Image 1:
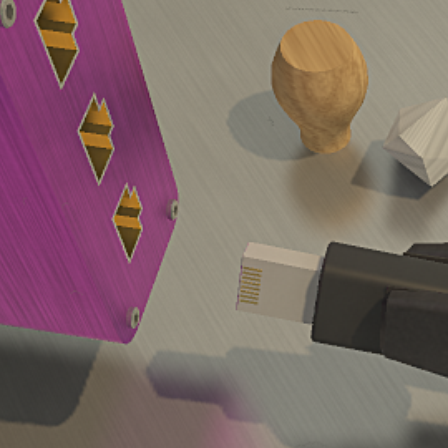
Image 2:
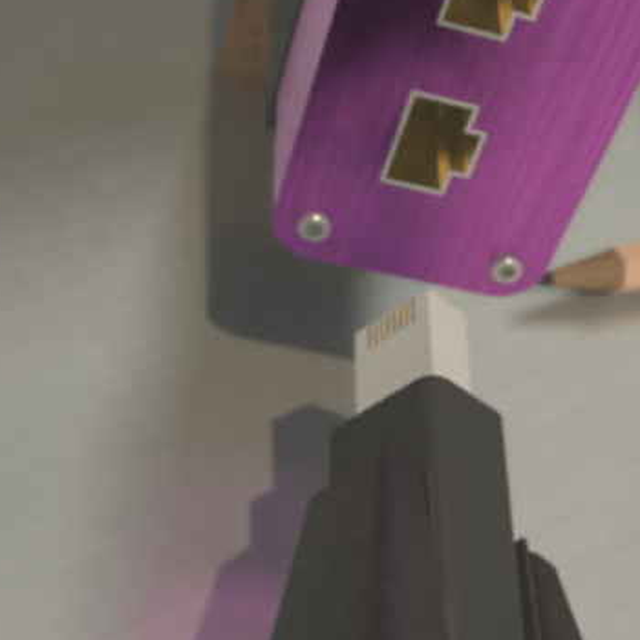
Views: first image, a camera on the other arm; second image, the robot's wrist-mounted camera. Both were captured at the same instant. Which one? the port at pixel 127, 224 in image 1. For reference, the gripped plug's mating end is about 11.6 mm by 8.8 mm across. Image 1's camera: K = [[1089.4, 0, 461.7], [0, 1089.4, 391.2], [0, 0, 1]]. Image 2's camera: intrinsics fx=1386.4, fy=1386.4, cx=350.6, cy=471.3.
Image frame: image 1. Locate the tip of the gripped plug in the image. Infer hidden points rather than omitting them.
(242, 275)

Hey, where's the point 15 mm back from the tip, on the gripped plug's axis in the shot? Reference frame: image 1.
(319, 290)

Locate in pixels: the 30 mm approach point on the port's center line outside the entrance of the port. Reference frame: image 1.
(288, 248)

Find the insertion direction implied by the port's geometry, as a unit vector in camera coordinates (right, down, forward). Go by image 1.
[-0.99, -0.15, 0.04]

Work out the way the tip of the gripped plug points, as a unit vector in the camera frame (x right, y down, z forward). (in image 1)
[-0.98, -0.18, -0.10]

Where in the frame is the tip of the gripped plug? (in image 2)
(409, 322)

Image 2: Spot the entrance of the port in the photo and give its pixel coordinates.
(428, 144)

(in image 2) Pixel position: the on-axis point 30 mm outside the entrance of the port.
(442, 305)

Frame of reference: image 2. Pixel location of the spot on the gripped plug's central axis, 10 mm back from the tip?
(412, 389)

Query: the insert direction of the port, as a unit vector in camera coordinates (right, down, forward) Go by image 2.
[-0.01, -0.74, 0.67]

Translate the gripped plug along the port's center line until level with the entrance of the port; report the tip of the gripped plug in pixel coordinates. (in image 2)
(403, 222)

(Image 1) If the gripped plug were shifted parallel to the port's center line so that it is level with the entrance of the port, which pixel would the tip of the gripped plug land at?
(143, 260)

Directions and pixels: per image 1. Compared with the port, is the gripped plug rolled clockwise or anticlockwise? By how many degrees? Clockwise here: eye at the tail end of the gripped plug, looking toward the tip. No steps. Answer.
30° clockwise

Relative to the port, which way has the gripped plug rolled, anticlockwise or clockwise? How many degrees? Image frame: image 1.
30° clockwise

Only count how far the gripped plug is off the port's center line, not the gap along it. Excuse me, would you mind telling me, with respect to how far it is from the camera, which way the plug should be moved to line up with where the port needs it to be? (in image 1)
Nearer the camera

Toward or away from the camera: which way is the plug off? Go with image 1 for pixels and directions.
Away from the camera

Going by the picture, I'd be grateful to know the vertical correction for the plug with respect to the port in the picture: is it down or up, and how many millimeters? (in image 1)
Up, 6.3 mm

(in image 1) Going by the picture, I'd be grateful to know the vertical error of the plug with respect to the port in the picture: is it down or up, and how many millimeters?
Down, 6.3 mm

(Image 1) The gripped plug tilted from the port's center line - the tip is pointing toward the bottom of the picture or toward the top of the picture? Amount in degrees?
2° up

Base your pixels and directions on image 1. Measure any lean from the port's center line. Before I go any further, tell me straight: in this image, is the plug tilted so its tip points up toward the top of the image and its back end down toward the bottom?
Yes

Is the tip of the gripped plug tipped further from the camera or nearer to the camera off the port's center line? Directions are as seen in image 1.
Nearer

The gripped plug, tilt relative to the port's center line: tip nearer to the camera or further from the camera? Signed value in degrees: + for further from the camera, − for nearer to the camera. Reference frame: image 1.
-8
